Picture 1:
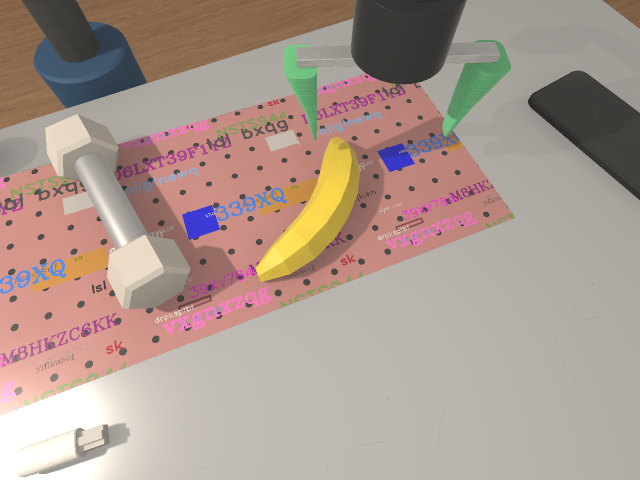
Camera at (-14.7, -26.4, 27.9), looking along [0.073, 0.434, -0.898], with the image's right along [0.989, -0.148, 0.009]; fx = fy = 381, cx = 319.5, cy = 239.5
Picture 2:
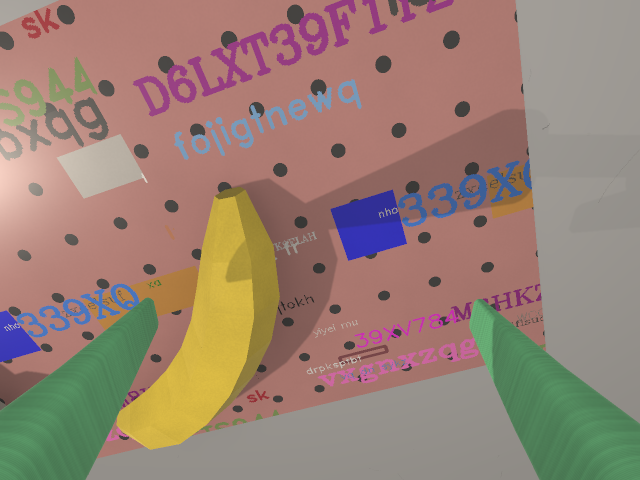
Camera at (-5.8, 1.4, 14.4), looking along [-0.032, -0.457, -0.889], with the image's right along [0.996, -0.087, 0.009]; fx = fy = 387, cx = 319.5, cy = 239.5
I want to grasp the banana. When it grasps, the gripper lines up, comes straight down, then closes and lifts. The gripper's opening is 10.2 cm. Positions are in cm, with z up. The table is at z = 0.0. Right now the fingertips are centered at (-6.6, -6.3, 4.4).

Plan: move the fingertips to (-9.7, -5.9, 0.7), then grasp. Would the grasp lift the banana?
Yes.
